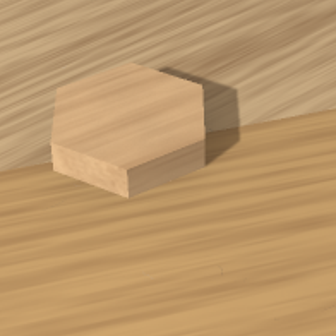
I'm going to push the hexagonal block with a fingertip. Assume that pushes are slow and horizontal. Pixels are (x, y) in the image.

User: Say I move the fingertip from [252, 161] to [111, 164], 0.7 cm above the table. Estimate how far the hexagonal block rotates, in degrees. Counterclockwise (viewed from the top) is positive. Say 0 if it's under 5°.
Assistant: -42
